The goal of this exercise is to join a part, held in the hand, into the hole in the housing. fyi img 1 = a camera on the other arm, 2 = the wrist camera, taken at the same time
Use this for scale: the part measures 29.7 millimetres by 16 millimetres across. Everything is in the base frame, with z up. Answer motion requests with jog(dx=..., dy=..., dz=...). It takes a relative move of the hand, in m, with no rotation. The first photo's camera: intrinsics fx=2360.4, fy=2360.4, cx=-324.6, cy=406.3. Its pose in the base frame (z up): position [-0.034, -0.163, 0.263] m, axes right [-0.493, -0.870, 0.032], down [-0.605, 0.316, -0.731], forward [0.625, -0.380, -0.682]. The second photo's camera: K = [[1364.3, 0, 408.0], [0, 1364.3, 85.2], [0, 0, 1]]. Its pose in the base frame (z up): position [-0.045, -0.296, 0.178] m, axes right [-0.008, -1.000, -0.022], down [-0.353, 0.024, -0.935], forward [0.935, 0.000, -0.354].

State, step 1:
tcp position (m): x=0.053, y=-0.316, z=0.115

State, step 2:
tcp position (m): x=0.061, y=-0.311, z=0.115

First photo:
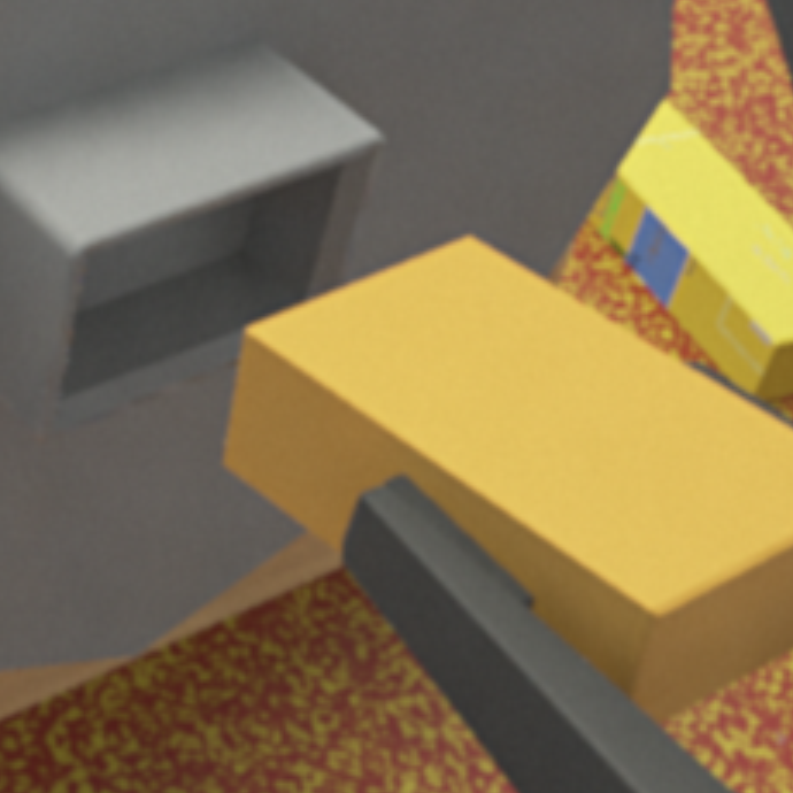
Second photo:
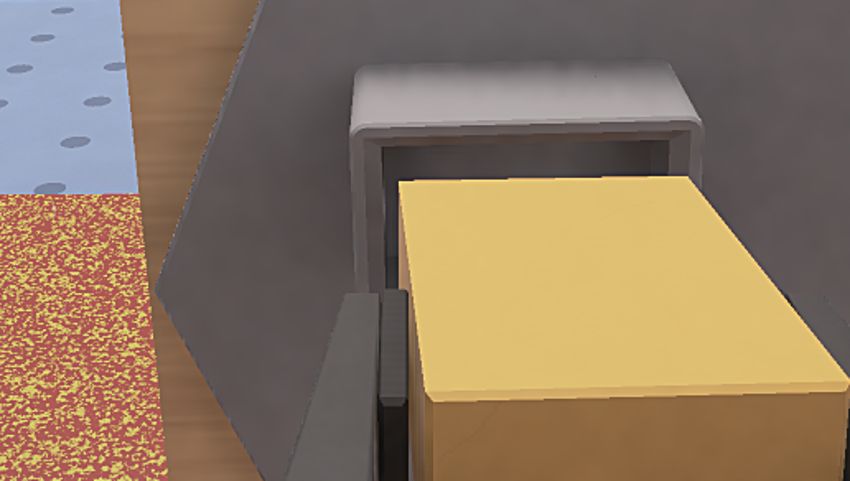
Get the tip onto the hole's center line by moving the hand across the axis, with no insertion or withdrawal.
jog(dx=0.000, dy=0.000, dz=-0.007)
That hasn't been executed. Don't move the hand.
jog(dx=0.000, dy=0.000, dz=0.000)
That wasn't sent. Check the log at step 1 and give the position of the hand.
x=0.053, y=-0.316, z=0.115
